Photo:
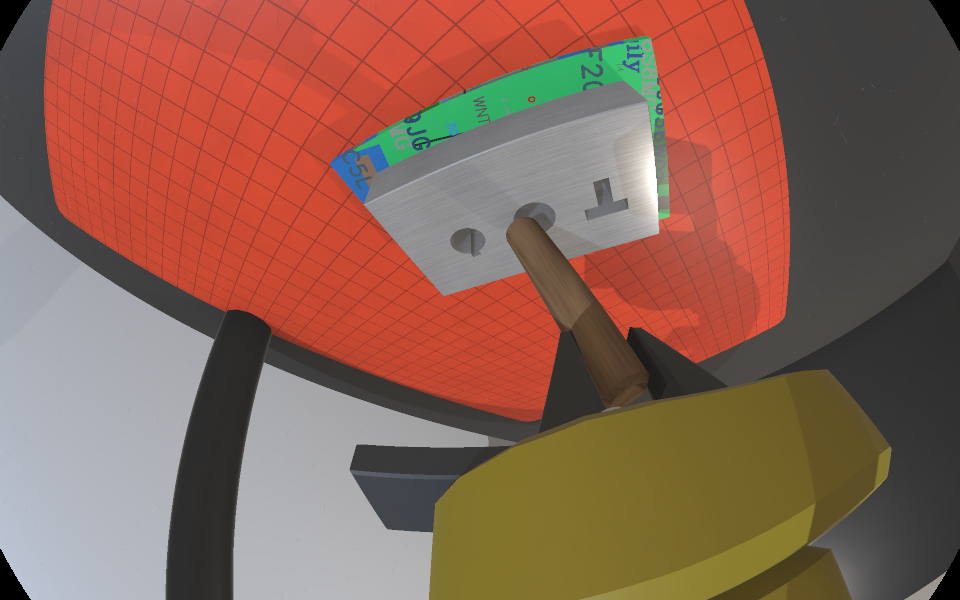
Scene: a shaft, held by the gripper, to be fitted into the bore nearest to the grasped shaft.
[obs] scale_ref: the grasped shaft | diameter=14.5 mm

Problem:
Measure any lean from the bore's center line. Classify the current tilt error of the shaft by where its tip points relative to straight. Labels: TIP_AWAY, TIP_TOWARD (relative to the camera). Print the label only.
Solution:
TIP_AWAY
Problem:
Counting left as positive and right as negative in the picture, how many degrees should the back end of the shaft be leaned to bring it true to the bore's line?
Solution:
16°
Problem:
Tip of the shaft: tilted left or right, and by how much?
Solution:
Left by 16°
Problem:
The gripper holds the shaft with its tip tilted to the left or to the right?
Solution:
The tip is tilted to the left.
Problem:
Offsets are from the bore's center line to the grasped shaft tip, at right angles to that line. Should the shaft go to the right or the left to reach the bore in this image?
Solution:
The right
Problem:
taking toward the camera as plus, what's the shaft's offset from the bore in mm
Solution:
-2 mm
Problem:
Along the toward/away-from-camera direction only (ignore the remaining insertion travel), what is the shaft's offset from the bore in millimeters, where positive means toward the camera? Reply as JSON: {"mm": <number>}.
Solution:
{"mm": -2}
